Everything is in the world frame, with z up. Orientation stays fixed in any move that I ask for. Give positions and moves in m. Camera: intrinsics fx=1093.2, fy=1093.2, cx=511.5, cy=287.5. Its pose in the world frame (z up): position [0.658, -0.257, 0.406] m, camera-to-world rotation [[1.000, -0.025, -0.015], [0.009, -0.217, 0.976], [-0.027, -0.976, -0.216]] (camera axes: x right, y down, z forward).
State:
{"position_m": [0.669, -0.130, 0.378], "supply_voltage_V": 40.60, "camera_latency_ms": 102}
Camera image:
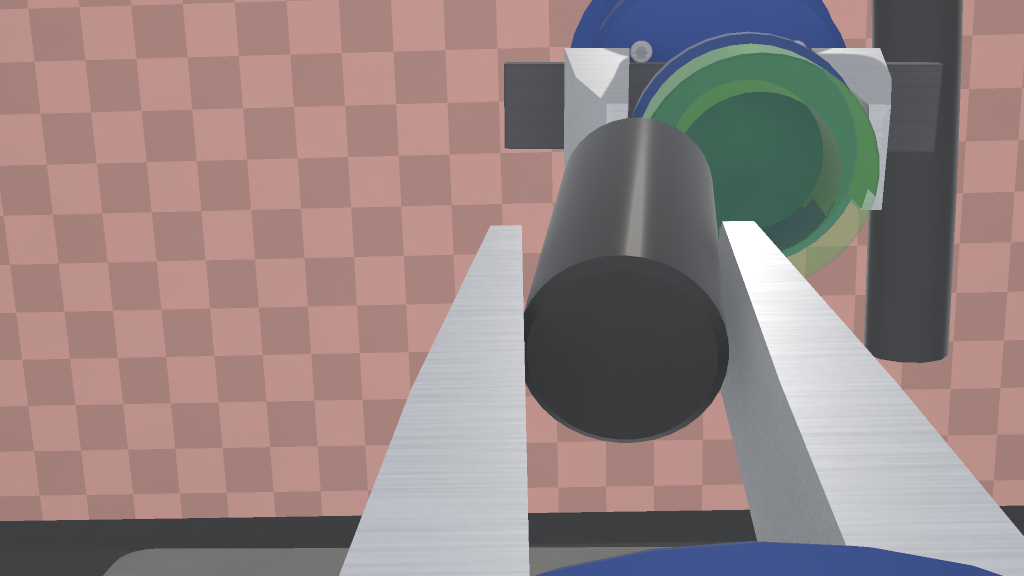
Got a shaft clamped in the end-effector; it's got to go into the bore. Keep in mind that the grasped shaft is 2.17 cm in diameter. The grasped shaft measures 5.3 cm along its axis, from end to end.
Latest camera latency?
102 ms
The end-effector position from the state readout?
[0.669, -0.130, 0.378]
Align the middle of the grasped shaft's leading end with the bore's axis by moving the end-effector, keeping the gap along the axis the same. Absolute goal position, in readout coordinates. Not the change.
[0.687, -0.132, 0.378]
